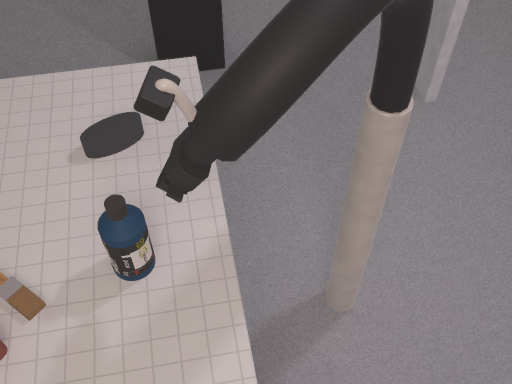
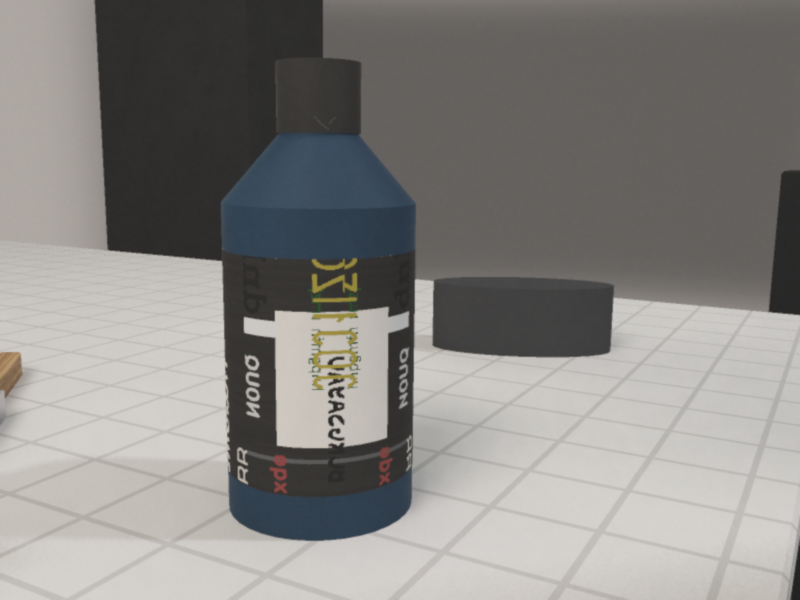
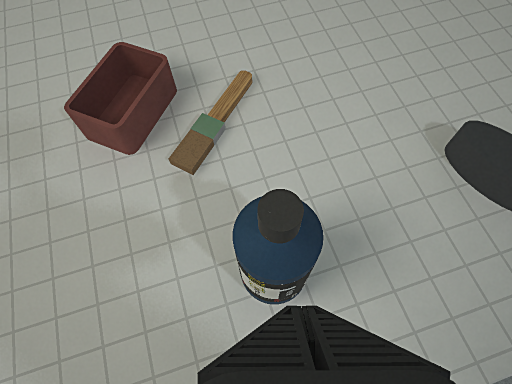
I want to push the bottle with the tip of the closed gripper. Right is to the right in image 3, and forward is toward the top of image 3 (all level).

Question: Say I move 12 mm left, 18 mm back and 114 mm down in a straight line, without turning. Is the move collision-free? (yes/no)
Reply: yes
